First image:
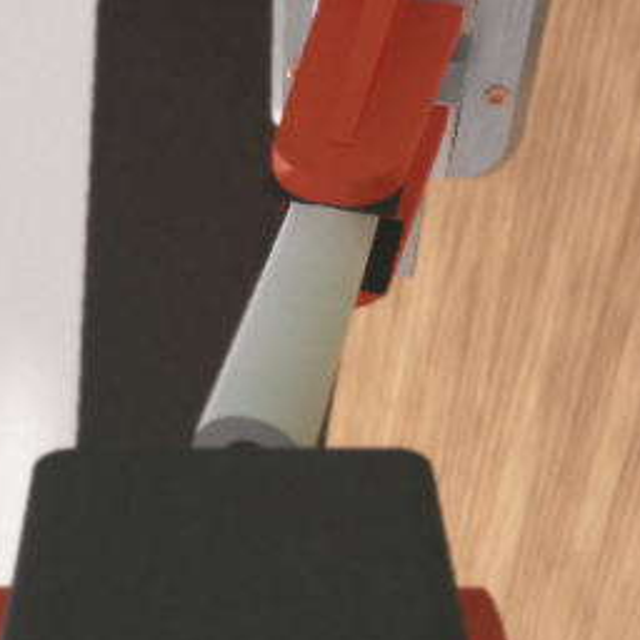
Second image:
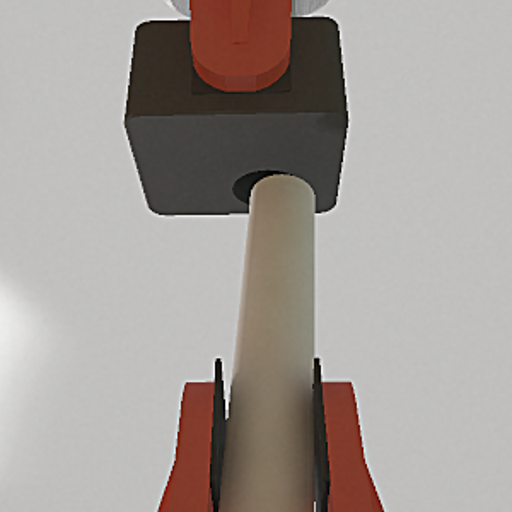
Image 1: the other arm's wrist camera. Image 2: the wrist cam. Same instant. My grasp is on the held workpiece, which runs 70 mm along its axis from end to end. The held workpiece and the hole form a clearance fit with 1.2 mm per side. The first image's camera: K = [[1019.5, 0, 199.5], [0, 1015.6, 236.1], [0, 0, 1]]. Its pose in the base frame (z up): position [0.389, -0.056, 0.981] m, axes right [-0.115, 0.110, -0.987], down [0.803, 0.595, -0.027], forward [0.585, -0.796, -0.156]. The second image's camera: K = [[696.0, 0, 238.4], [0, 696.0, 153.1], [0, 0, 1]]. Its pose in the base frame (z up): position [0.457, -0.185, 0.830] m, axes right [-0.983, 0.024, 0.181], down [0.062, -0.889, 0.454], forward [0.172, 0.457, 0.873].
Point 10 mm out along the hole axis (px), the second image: [268, 229]
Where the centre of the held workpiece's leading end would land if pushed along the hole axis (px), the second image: [281, 163]
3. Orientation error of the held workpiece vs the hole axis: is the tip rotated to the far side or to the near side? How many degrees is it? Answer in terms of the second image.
Far side, 15.6 degrees
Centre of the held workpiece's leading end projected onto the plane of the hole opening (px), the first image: [250, 524]
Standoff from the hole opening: 8 mm
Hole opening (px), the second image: [267, 189]
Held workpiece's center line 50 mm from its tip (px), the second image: [270, 435]
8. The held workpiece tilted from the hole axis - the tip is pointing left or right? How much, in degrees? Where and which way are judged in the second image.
Right, 3.7 degrees
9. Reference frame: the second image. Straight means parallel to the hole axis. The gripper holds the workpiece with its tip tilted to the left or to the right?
The tip is tilted to the right.
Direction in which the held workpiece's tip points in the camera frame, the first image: [-0.29, 0.54, -0.79]
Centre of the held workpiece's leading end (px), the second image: [282, 198]
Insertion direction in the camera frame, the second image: [0.00, -0.82, 0.57]
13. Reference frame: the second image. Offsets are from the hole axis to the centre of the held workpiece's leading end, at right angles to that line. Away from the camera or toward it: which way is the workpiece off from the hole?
toward
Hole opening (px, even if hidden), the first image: [155, 541]
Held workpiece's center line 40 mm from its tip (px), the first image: [319, 255]
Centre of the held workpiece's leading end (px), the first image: [249, 459]
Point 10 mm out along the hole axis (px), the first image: [159, 465]
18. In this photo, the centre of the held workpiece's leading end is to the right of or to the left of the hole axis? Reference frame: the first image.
Right
